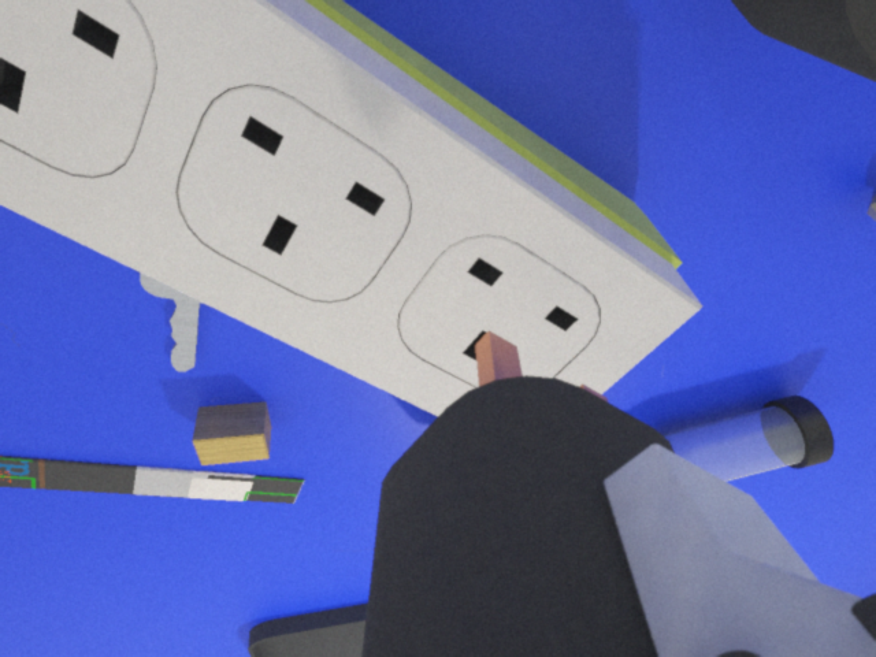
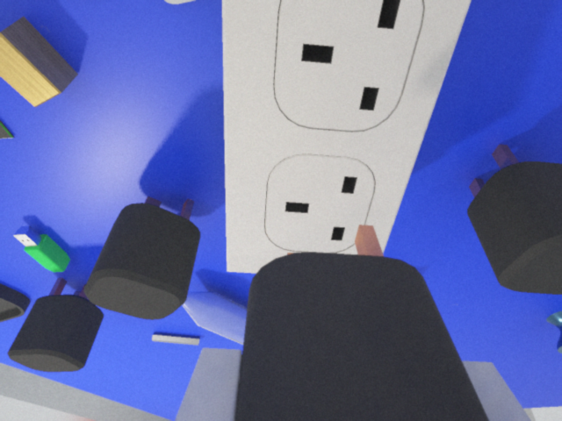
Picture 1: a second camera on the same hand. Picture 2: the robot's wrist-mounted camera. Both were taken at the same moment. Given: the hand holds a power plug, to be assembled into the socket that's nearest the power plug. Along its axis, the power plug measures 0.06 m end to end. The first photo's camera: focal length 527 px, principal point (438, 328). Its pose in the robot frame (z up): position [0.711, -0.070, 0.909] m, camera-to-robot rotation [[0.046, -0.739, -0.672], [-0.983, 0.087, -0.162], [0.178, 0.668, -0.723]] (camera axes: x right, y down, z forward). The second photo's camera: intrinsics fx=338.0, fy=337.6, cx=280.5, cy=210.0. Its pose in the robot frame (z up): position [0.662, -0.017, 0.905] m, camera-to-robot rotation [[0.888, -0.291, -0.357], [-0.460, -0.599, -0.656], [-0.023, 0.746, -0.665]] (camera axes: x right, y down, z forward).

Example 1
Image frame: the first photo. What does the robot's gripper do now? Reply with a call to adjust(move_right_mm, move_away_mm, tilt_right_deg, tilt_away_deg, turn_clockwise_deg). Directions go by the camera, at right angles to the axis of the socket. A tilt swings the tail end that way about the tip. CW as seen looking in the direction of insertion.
adjust(-0.1, -0.1, 0, 0, 0)
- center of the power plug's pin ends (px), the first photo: (511, 401)
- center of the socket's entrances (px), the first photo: (498, 324)
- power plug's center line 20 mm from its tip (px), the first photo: (524, 486)
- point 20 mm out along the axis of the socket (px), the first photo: (507, 381)
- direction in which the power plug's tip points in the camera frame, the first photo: [0.01, -0.58, 0.81]
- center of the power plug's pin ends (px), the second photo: (324, 258)
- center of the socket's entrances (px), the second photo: (317, 209)
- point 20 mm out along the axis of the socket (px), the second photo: (322, 245)
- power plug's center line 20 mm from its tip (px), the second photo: (332, 312)
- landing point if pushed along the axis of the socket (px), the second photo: (317, 209)
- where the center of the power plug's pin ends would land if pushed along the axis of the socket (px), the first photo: (499, 325)
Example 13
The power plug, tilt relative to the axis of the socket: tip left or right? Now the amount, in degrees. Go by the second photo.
0°
